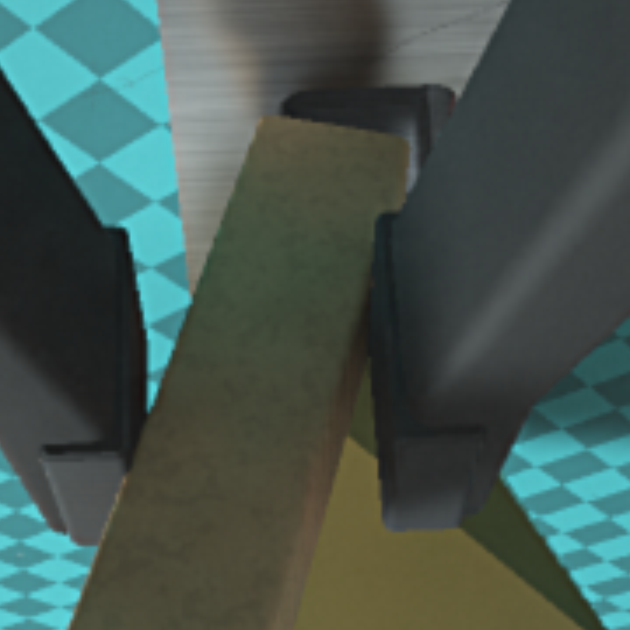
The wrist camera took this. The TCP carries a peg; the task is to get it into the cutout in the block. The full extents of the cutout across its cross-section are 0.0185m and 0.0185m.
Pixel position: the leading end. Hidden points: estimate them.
[333, 179]

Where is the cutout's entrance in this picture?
[364, 147]

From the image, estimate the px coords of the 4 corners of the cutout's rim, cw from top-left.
[283, 95], [454, 87], [437, 195], [284, 202]

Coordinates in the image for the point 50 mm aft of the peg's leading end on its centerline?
[212, 552]

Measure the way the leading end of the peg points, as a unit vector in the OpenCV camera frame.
[0.25, -0.81, 0.53]

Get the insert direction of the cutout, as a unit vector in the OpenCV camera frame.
[-0.04, -0.91, 0.42]

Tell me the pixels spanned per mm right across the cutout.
8.8

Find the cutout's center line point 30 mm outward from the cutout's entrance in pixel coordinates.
[385, 374]

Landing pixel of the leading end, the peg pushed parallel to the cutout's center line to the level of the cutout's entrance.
[329, 134]

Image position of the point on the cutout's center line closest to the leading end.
[368, 192]

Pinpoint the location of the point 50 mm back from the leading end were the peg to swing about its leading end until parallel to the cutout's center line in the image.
[365, 600]

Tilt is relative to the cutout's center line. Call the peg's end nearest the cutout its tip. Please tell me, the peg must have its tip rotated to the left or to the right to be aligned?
To the left.

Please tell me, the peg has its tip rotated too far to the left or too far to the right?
Too far to the right.

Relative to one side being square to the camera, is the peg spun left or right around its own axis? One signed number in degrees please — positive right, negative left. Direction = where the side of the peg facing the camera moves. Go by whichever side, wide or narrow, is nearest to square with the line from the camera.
-11

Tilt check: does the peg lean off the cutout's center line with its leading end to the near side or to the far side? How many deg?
Far side, 10°

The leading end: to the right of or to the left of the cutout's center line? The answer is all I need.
Left

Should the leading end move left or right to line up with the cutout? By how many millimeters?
Right, 4 mm

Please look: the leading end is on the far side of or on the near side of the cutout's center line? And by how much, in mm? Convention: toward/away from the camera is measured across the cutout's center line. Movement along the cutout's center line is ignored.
Near side, 3 mm

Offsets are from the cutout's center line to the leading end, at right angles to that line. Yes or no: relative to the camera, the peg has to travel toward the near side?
No
